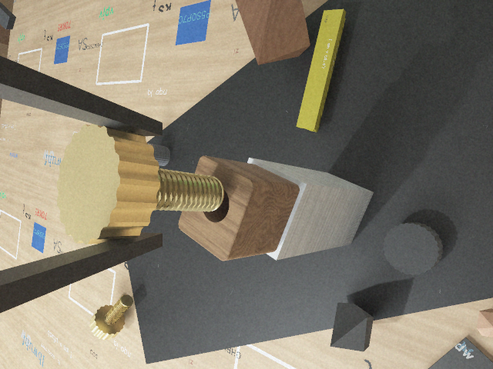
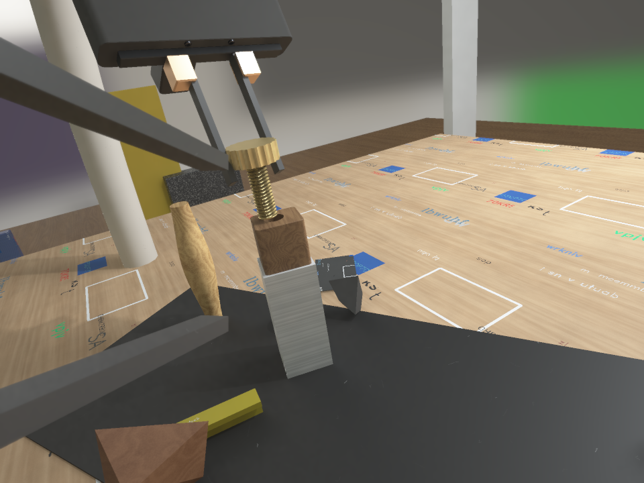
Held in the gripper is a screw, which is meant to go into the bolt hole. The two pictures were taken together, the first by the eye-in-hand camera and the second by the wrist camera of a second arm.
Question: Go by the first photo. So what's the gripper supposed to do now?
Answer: Shift the screw 4.5 mm down in the image. Then push it straight in.
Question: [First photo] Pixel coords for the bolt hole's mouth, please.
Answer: (215, 204)
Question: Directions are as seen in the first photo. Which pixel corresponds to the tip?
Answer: (211, 194)
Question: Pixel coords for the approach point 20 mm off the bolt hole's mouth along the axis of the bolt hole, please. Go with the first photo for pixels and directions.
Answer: (181, 203)
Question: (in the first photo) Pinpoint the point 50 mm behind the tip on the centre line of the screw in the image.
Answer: (107, 184)
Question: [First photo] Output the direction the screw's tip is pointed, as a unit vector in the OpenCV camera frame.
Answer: [0.61, 0.08, 0.79]
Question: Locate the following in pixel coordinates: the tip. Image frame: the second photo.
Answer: (268, 216)
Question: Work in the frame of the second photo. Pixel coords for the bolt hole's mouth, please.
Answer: (273, 217)
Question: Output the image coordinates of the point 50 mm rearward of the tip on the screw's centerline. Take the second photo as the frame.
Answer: (252, 154)
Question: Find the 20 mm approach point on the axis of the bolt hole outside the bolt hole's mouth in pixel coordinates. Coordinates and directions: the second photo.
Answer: (268, 194)
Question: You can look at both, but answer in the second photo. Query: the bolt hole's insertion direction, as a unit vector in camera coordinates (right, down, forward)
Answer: [0.14, 0.90, 0.42]
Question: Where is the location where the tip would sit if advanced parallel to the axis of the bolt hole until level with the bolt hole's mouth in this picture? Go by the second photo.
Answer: (268, 219)
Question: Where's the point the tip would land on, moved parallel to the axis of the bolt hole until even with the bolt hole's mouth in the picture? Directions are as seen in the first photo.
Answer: (216, 194)
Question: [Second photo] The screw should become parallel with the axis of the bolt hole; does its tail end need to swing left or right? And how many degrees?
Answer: Right, 1°
